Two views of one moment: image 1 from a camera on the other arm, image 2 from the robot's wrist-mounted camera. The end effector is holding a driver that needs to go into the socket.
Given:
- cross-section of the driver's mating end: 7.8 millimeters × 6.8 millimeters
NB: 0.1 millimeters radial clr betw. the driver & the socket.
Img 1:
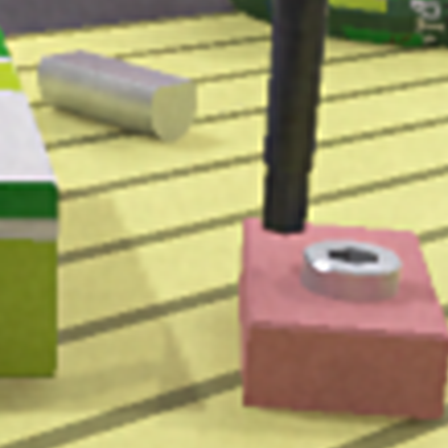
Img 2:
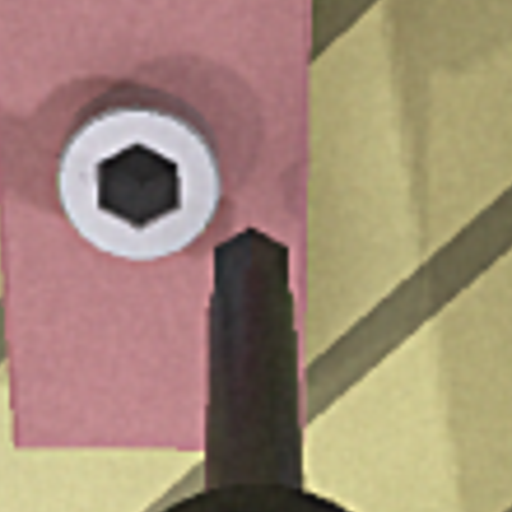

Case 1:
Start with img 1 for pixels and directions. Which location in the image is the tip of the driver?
[283, 227]

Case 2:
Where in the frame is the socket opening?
[352, 255]

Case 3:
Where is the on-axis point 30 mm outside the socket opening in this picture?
[374, 49]

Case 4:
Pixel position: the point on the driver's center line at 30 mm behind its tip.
[299, 26]

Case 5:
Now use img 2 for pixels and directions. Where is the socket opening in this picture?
[138, 186]

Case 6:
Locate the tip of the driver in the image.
[251, 264]

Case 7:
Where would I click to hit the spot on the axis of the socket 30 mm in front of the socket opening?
[124, 344]

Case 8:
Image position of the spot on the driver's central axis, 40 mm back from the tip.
[253, 462]

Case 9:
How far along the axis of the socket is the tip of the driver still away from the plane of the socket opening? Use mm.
1.2 mm

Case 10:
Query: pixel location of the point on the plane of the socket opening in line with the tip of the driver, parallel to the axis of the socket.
[251, 258]

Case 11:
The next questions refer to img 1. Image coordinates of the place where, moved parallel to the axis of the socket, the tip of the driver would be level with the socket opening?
[282, 235]

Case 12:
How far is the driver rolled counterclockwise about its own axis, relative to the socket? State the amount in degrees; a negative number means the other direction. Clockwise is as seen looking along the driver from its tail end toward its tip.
1

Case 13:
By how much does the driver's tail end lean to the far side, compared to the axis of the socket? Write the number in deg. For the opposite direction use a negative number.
-4

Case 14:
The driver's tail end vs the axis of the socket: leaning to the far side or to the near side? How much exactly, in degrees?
near side, 4 degrees

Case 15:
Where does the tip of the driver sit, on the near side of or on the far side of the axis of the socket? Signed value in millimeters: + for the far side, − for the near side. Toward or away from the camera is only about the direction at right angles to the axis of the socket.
6.2

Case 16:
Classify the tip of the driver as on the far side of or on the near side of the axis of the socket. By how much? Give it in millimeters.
far side, 6.2 mm

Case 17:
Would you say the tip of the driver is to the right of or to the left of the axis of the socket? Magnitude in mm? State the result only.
left, 10.8 mm

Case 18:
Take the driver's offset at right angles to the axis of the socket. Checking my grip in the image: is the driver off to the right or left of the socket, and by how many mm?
Left, 10.8 mm
